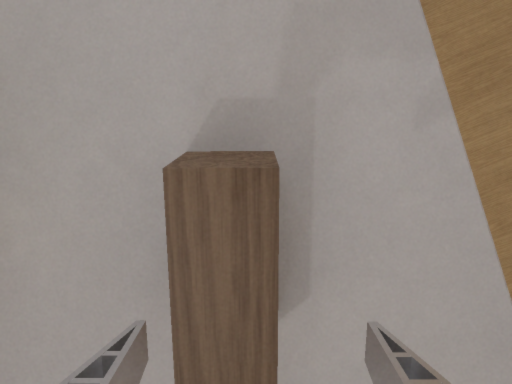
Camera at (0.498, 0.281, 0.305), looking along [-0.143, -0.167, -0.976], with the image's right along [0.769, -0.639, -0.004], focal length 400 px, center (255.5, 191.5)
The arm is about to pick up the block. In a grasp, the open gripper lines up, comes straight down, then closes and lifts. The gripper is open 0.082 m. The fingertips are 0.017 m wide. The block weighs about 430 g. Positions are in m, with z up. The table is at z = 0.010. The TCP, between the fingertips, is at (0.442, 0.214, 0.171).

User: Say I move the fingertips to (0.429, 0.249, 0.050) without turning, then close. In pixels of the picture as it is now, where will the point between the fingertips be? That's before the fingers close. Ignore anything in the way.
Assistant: (208, 209)

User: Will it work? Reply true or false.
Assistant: false
